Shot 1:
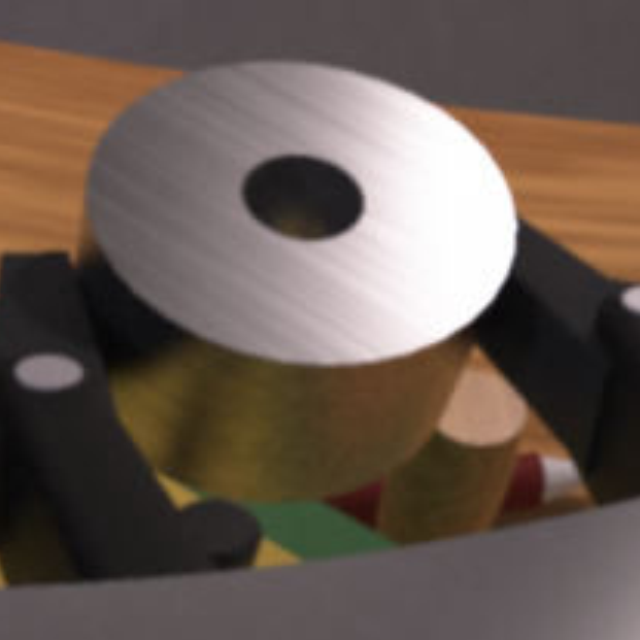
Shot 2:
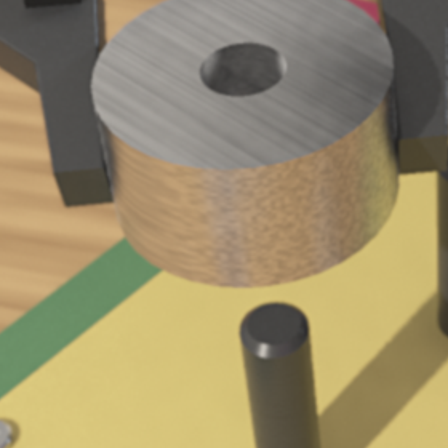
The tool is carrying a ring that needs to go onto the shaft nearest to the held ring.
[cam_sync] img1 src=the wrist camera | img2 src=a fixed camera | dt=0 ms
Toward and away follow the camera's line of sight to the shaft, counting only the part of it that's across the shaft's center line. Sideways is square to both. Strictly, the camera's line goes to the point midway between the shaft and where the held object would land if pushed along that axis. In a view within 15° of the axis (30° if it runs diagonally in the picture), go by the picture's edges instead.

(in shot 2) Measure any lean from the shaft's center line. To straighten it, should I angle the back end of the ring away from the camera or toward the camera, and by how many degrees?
Toward the camera, 6 degrees

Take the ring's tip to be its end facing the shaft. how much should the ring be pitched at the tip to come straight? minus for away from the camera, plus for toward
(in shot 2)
-6°

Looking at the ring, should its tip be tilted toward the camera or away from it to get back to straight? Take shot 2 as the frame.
away
